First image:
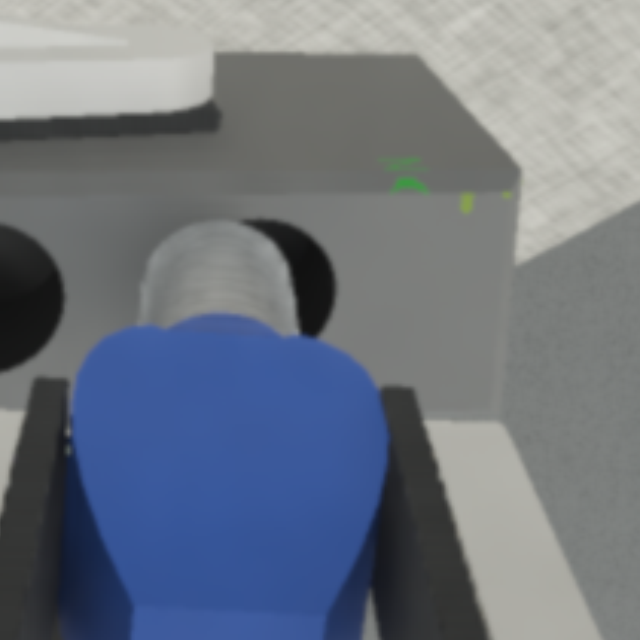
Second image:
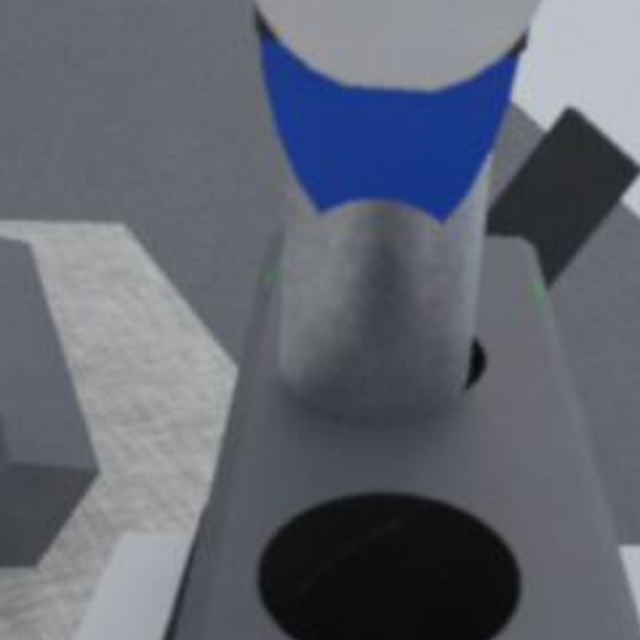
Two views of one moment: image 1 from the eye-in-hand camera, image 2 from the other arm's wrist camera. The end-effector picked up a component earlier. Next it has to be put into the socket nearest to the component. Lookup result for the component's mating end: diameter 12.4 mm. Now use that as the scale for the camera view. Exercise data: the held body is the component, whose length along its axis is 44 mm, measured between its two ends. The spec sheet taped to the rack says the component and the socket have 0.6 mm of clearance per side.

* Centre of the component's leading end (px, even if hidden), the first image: (216, 287)
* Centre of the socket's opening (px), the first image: (256, 294)
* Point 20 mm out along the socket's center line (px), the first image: (293, 420)
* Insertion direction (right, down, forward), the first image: [-0.14, -0.23, 0.96]
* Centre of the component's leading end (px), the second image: (374, 371)
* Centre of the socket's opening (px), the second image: (389, 353)
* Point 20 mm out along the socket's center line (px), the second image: (404, 77)
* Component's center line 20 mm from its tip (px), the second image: (392, 92)
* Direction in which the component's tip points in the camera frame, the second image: [-0.08, 0.88, 0.46]
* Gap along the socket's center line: 1 mm
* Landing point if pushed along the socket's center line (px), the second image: (374, 379)
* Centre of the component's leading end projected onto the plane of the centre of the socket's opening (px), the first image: (215, 284)

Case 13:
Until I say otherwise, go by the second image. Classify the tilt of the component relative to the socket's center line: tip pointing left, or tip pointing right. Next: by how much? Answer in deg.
Left, 1°

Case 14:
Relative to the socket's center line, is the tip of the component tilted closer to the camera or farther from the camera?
Farther

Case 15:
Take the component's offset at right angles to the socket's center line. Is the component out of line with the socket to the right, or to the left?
left

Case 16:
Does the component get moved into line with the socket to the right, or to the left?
right

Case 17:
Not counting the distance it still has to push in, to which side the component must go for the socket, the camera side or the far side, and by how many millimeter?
To the far side, 4 mm.

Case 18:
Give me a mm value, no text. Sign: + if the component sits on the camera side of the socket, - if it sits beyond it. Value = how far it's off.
4

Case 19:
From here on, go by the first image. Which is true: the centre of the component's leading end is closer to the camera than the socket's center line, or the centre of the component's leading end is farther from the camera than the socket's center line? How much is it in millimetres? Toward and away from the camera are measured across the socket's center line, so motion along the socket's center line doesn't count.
Closer, 2 mm

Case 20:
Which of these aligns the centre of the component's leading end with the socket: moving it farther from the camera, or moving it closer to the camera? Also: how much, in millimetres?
Farther, 2 mm

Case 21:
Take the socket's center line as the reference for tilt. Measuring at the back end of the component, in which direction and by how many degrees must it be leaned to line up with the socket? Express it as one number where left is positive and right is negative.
-5°

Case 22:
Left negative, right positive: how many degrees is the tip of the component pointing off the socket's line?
5°
